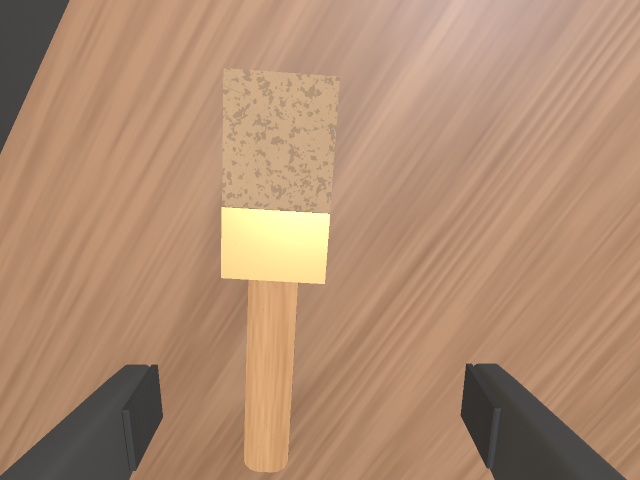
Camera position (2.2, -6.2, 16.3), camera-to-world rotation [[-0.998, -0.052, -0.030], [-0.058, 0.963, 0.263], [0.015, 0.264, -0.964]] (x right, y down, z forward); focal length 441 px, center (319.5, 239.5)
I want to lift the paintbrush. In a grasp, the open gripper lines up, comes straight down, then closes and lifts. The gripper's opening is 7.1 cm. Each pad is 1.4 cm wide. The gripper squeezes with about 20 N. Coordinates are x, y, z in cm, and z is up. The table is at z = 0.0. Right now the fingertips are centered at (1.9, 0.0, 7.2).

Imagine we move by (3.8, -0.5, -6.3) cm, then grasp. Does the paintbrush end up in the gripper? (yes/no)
no

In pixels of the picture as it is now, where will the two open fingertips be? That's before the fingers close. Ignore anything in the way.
(112, 271) and (306, 272)

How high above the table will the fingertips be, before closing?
0.9 cm
